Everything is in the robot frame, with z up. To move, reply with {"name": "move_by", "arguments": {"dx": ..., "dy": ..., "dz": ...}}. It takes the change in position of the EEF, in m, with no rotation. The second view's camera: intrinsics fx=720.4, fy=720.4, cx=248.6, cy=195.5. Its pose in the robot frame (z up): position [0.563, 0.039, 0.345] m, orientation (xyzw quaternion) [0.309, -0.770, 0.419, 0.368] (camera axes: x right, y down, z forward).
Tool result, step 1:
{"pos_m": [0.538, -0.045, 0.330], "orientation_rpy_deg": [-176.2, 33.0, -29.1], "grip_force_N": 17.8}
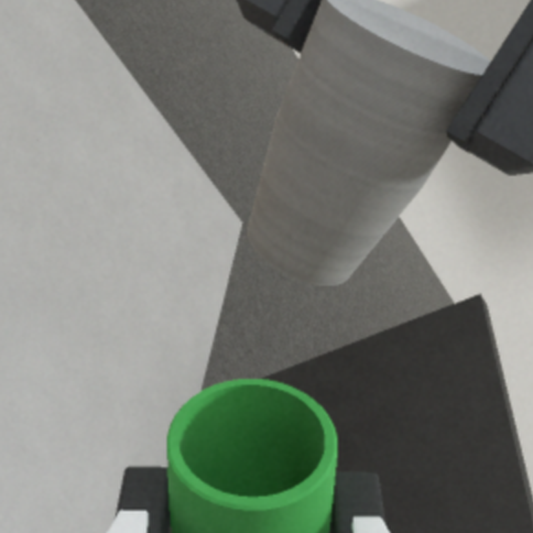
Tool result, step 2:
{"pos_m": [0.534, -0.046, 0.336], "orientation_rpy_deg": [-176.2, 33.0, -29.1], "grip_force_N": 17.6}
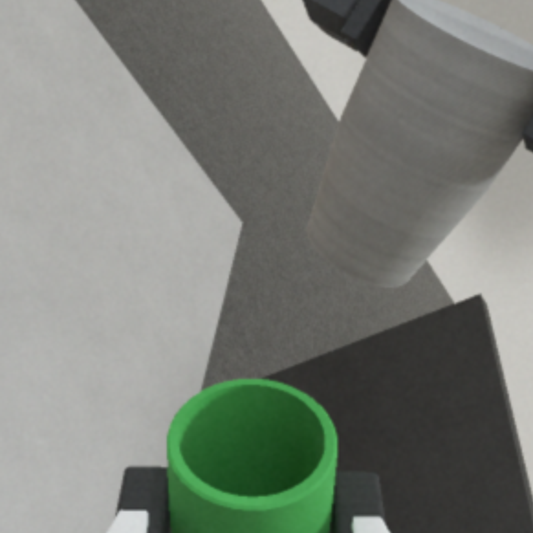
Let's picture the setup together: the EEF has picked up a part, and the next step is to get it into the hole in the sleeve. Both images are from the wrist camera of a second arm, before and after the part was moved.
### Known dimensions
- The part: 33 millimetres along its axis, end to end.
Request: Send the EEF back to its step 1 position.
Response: {"name": "move_by", "arguments": {"dx": 0.004, "dy": 0.001, "dz": -0.006}}
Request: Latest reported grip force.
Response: 17.6 N
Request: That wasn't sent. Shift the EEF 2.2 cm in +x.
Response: {"name": "move_by", "arguments": {"dx": 0.022, "dy": 0.000, "dz": 0.000}}
